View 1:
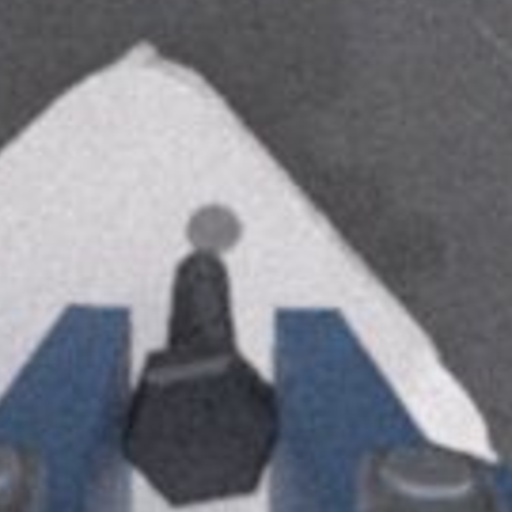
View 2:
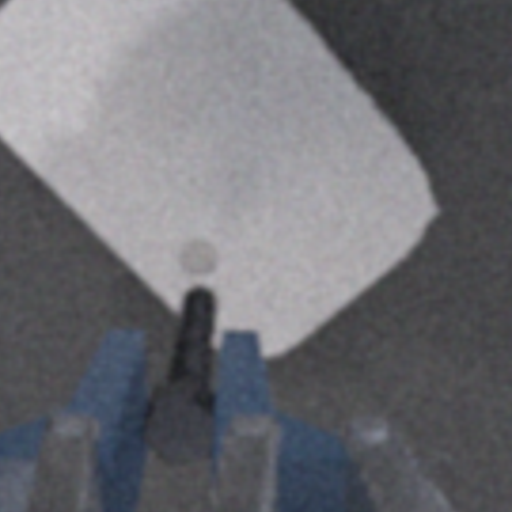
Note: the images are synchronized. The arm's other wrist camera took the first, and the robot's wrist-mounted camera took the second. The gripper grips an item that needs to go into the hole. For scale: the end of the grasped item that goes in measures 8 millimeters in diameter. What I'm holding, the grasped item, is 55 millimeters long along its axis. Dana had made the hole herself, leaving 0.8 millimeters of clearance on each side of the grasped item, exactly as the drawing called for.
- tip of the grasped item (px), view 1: [201, 276]
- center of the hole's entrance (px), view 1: [214, 230]
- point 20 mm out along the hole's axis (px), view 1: [215, 260]
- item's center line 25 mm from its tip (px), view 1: [201, 330]
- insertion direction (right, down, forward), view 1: [0.00, -0.25, 0.97]
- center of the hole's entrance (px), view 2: [198, 257]
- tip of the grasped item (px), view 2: [200, 301]
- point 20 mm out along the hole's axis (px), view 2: [193, 285]
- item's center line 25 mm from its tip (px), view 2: [192, 351]
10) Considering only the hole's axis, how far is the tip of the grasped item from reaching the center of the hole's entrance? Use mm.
Can't tell exactly from this far: about 9 to 34 mm. A closer look would help.
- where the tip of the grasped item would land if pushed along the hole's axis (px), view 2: [206, 257]
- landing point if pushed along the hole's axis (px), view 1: [202, 230]
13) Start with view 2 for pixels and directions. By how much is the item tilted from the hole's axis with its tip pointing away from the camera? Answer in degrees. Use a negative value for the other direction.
-1
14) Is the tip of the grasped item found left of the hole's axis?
no
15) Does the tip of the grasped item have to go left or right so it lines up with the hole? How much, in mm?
2.0 mm left
